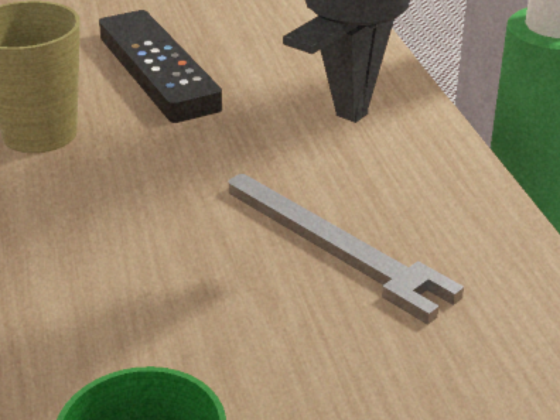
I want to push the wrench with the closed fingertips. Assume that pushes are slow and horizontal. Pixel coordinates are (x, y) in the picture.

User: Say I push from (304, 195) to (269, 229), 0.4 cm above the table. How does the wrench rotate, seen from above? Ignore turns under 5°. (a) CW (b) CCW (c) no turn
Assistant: b
